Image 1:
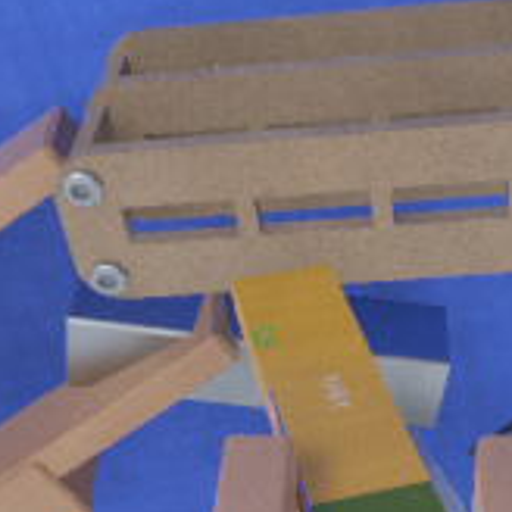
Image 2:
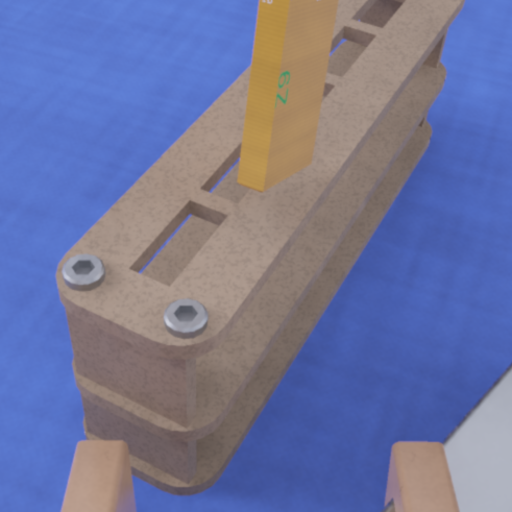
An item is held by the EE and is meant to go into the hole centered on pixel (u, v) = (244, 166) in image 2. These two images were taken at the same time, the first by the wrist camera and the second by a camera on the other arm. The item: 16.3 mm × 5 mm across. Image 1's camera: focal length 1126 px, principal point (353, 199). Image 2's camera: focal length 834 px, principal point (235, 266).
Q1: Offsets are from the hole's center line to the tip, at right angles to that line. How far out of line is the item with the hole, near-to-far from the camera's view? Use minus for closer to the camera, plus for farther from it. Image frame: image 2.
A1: -9.6 mm

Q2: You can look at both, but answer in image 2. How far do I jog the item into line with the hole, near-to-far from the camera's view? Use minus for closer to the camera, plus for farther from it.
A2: +9.6 mm

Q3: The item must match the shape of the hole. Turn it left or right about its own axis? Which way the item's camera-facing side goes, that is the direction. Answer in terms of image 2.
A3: right

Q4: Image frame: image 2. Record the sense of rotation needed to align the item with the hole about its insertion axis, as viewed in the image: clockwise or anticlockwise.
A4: anticlockwise

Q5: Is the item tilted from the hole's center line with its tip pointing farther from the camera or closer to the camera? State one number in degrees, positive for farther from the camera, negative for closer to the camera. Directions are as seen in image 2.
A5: -17

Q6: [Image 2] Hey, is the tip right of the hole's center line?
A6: yes

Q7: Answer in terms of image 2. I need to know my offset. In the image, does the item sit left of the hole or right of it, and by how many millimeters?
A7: Right of it, 5.5 mm

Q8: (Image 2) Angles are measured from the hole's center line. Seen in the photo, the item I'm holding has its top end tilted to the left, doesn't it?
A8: No
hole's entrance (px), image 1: (314, 212)
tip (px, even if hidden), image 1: (280, 282)
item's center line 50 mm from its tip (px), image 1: (361, 489)
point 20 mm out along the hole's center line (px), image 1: (307, 290)
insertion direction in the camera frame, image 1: [0.02, -0.57, 0.82]
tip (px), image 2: (275, 175)
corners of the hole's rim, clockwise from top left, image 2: (250, 131), (286, 144), (238, 203), (199, 188)
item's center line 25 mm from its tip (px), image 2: (296, 26)
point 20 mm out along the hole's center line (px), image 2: (249, 71)
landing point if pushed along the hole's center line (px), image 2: (272, 203)
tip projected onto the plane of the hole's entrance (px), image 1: (283, 258)

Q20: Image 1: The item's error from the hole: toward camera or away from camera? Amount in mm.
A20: Away from camera, 10.2 mm.

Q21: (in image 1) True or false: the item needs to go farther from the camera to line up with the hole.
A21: False
